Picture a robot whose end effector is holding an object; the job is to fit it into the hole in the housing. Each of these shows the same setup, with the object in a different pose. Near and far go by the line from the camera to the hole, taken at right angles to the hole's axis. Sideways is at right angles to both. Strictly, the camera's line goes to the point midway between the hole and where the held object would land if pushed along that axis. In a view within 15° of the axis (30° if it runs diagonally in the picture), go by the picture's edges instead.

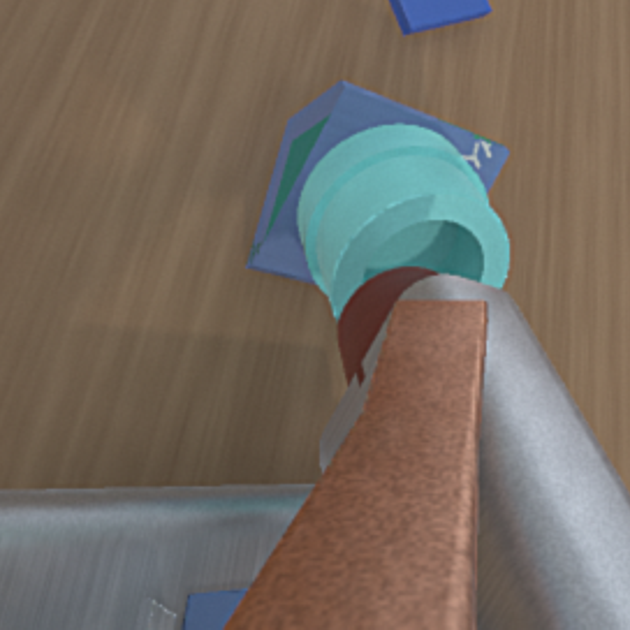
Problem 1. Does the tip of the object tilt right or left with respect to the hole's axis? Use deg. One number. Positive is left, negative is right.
-2
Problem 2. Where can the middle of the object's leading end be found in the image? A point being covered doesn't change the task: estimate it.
[398, 316]
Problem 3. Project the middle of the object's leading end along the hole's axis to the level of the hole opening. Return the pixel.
[384, 284]

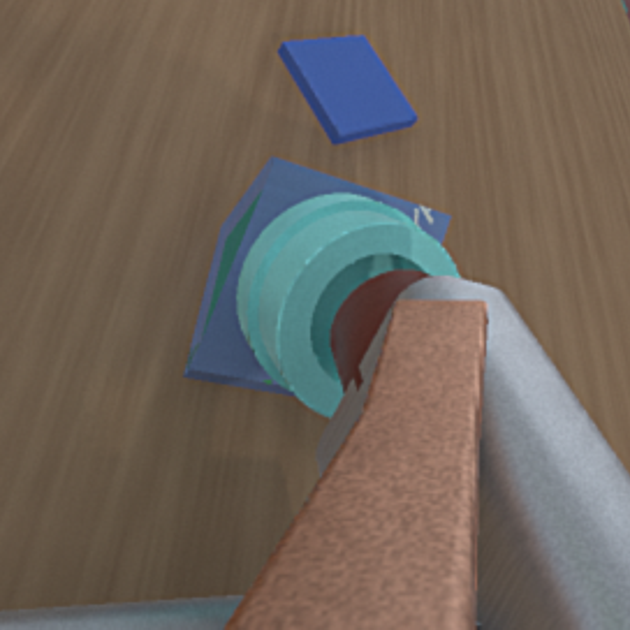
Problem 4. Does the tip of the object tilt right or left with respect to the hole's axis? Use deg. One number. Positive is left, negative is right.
-4
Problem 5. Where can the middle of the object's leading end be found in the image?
[391, 320]
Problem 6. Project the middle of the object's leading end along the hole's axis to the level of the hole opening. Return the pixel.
[376, 309]

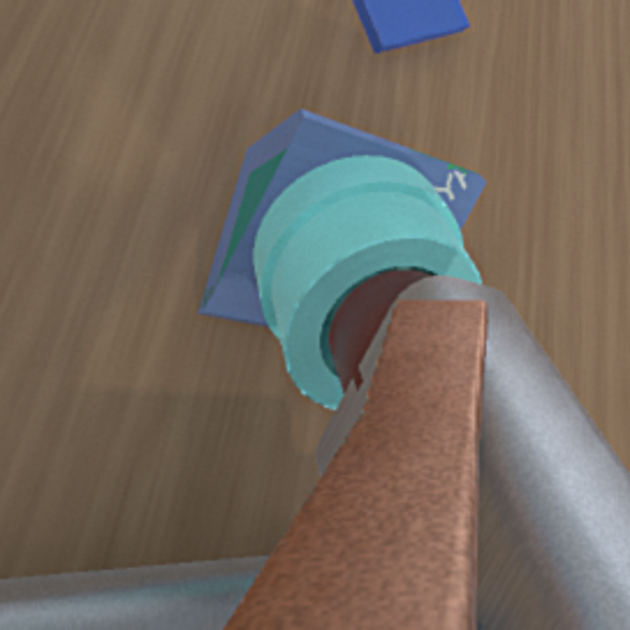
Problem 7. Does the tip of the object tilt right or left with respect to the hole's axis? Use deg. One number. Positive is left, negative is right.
0
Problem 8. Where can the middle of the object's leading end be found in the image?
[390, 321]
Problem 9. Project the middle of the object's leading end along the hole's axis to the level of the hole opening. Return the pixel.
[390, 320]

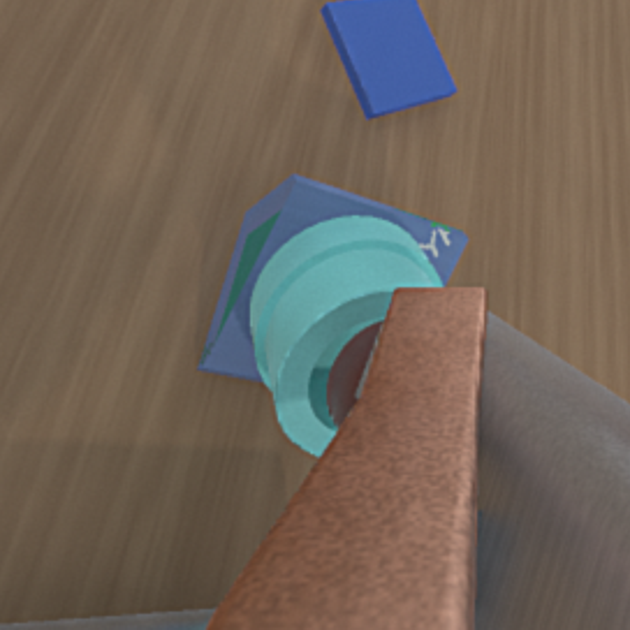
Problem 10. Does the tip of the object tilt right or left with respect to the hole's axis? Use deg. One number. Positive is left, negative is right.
7
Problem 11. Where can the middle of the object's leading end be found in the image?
[386, 378]
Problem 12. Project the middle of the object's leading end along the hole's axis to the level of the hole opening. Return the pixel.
[375, 352]

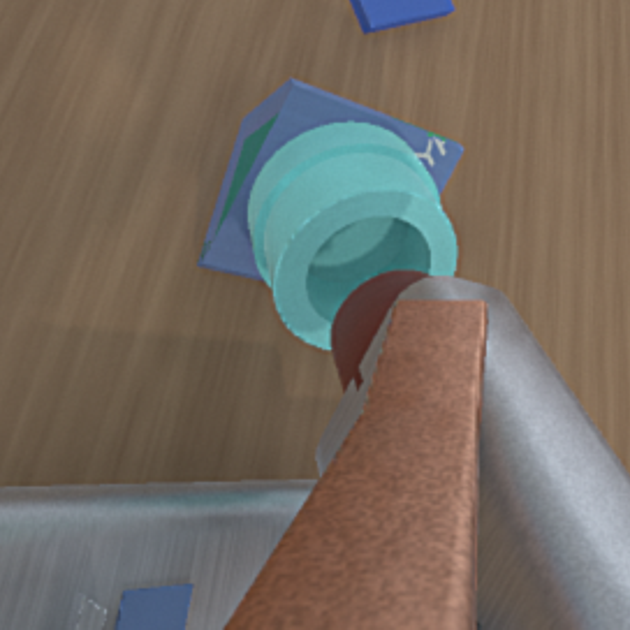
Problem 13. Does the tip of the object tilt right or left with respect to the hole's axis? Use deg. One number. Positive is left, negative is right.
0
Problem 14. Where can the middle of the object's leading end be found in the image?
[391, 320]
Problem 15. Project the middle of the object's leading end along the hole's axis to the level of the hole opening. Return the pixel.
[370, 272]

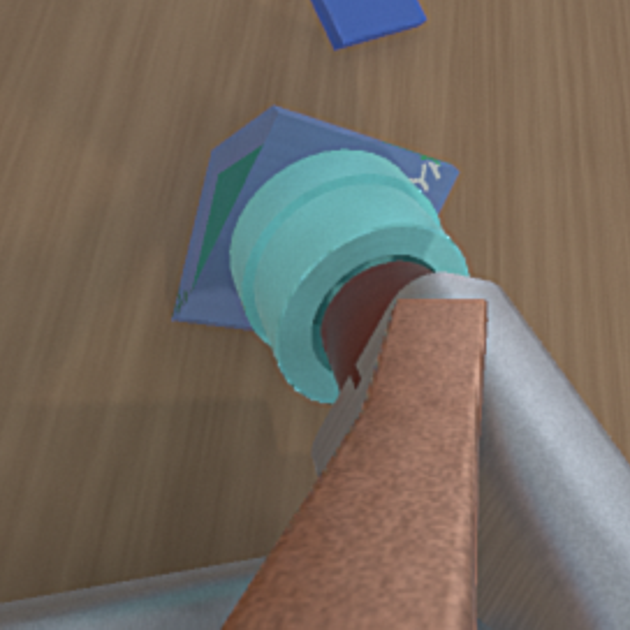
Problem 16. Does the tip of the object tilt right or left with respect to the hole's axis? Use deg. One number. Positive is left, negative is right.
-5
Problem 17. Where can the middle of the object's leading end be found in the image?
[382, 311]
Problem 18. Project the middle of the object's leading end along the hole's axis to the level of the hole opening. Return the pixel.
[378, 305]

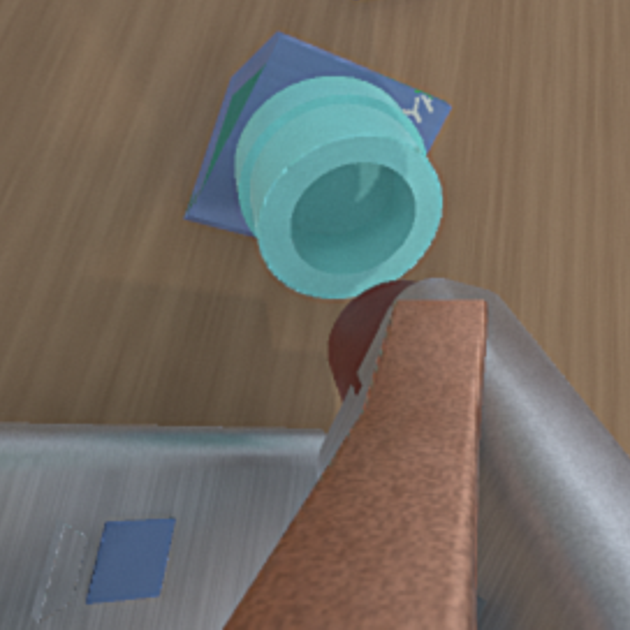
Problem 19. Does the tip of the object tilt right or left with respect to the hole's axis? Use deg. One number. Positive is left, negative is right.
2
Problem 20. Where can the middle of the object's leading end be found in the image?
[388, 333]
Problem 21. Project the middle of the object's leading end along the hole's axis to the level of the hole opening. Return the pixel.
[362, 269]
